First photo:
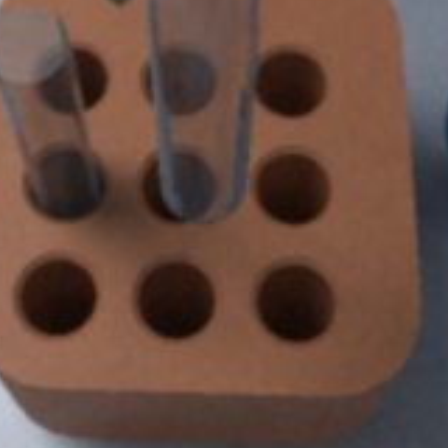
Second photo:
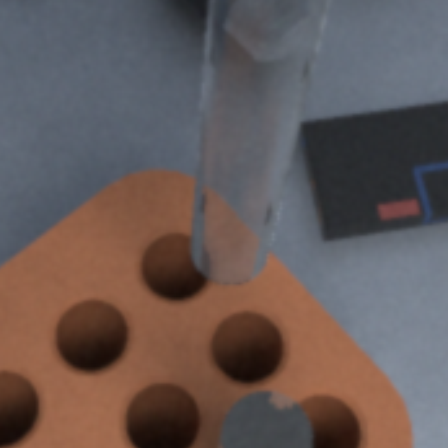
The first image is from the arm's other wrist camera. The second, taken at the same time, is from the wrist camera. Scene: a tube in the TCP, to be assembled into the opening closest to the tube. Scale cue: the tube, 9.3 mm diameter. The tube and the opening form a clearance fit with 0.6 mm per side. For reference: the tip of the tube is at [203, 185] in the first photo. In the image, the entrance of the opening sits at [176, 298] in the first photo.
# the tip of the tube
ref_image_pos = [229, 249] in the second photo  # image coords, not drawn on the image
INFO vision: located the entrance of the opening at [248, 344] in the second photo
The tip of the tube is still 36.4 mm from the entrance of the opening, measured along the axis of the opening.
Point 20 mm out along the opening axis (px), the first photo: [173, 255]
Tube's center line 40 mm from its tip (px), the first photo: [203, 23]
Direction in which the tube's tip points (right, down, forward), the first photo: [0.04, 0.48, 0.88]
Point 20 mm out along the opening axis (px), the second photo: [258, 300]
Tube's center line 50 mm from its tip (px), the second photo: [264, 30]
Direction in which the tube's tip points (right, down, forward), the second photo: [-0.06, 0.51, 0.86]
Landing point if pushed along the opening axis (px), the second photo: [215, 340]
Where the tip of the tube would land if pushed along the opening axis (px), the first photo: [203, 275]
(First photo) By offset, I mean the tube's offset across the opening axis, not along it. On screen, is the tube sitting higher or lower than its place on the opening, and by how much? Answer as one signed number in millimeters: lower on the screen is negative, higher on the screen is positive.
+3.0 mm
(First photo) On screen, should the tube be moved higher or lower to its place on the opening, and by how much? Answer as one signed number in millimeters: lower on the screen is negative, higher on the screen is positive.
-3.0 mm
